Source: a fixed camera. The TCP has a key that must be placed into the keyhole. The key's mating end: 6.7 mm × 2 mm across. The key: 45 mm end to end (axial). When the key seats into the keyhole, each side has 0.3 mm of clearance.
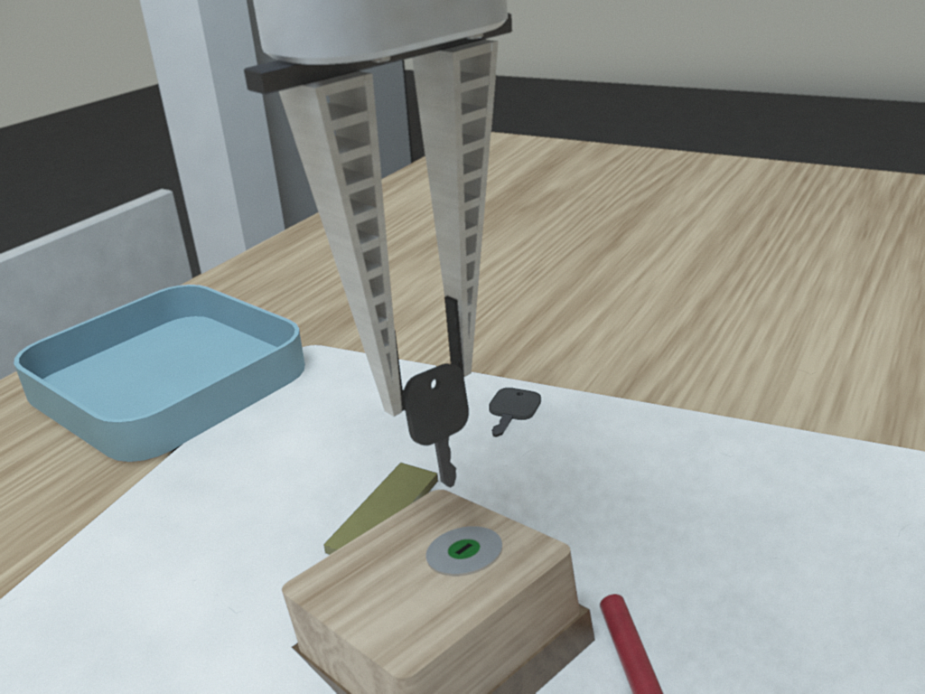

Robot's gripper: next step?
Swing the key's tail end 2° left and 4° towards the camera, pivoting on its leading end. Then slide it straight in.
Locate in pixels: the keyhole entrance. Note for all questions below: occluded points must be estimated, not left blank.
[463, 549]
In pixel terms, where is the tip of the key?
[450, 486]
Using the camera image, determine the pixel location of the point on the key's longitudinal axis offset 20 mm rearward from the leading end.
[442, 436]
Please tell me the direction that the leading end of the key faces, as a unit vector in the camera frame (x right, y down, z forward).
[0.14, 0.95, 0.29]
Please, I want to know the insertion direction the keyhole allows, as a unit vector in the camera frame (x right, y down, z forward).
[0.17, 0.91, 0.36]
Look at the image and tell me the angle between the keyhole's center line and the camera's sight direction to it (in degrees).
55
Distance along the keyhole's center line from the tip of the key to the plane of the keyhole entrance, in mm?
28 mm
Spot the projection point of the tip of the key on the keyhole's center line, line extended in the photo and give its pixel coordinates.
[450, 486]
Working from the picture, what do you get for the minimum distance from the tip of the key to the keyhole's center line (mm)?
0
